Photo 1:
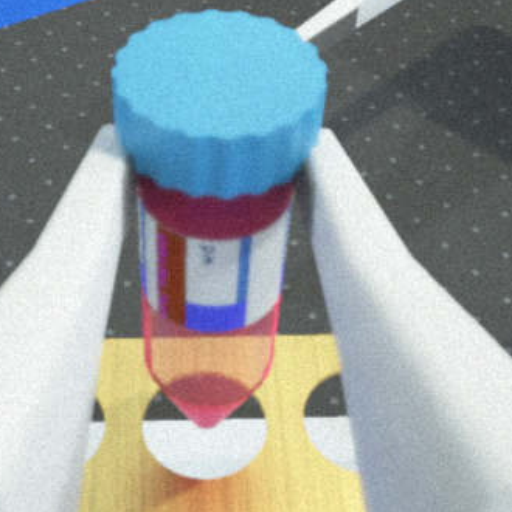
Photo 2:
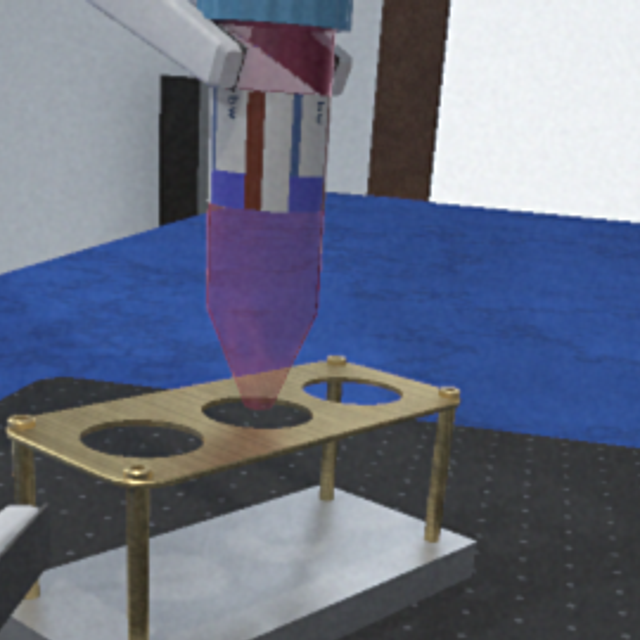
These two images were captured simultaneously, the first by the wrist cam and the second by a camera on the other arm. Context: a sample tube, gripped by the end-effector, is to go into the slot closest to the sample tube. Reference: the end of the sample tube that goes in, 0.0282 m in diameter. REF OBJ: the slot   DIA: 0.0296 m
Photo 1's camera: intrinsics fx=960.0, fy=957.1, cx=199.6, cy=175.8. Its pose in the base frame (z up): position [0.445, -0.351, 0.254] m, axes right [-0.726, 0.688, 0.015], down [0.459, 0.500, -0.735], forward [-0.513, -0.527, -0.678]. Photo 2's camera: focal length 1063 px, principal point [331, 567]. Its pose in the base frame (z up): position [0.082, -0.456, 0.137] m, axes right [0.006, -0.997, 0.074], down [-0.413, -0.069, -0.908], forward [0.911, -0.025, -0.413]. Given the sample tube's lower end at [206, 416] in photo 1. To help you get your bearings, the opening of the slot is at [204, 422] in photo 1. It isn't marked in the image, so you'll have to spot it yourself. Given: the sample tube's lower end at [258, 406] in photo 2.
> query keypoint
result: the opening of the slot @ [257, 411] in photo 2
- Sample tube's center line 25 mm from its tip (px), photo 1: [208, 352]
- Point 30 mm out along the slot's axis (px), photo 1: [207, 344]
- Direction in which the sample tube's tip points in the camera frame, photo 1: [-0.02, 0.73, 0.68]
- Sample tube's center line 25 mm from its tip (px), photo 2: [262, 310]
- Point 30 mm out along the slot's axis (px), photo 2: [262, 296]
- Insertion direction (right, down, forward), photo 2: [-0.07, 0.91, 0.41]
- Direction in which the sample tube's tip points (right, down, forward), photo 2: [-0.07, 0.91, 0.41]
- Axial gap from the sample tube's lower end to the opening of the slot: 1.7 mm
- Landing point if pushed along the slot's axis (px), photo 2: [257, 412]
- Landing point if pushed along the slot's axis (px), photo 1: [205, 420]
